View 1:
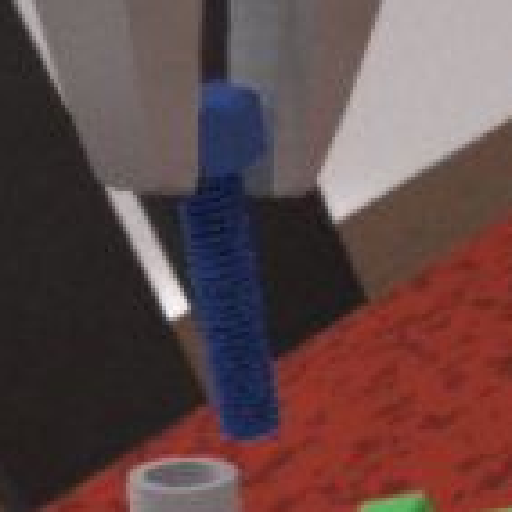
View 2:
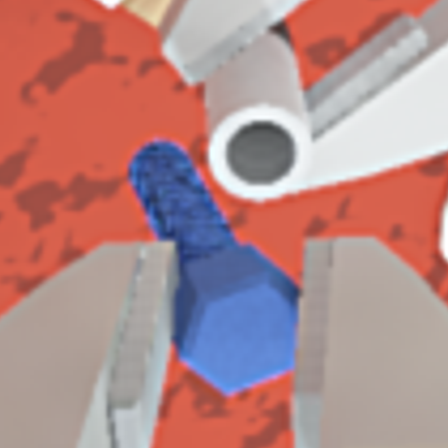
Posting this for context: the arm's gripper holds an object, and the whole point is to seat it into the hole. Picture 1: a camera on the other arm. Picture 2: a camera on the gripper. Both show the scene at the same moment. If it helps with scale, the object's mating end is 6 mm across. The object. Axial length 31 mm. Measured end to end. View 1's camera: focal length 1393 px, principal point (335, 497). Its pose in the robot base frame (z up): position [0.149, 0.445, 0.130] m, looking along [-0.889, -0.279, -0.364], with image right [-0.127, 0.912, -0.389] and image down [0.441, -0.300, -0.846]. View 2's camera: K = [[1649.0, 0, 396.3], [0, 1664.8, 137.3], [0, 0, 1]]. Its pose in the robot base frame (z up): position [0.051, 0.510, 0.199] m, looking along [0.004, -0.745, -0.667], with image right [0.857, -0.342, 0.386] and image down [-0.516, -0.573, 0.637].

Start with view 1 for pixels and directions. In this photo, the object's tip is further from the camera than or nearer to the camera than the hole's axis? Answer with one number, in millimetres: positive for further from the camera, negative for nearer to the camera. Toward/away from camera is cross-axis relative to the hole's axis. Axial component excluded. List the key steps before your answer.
View 1: tip at (250, 426), hole at (182, 474)
View 2: tip at (158, 168), hole at (261, 153)
Let g be the gap along the axis, d the offset away from view 1's camera, and s the offset to the right in view 1
s ≈ 6.3 mm
In view 1 it looks 4.1 mm out along the axis: 0.95 g + 0.31 d - 0.01 s = 4.1
In view 2 it looks -9.5 mm across the axis (right is positive): -0.81 d - 0.58 s = -9.5
Solving: g = 2.0 mm, d = 7.2 mm
Final answer: 7.2

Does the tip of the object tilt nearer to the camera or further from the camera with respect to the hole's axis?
further

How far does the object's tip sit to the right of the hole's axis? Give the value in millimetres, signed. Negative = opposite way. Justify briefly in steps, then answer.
Tip at (250, 426), hole at (182, 474)
Gap along the axis ≈ 2.0 mm
Pushed straight in, it lands at (251, 447)
Its miss has a component of 69.5 px to the right
Scale that way ≈ 11.06 px/mm
Offset = 69.5 / 11.06 = 6.3 mm
Final answer: 6.3

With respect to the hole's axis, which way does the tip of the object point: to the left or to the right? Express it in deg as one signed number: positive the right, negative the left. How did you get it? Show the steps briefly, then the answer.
Tip at (250, 426)
20 mm back along its center line: (214, 220)
If it were straight, that would be at (242, 208)
The difference has a component of 29.6 px to the left
At about 11.54 px/mm, that's 29.6 / 11.54 = 2.6 mm
Its tail end leans asin(2.6 / 20) = 7° that way, so its tip points to the right
Final answer: 7
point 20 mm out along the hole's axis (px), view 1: (170, 246)
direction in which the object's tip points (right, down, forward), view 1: [0.12, 0.86, 0.50]
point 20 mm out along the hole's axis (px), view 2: (275, 263)
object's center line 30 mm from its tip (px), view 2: (246, 333)
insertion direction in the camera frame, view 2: [-0.13, -0.44, 0.89]
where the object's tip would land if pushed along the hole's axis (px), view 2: (158, 158)
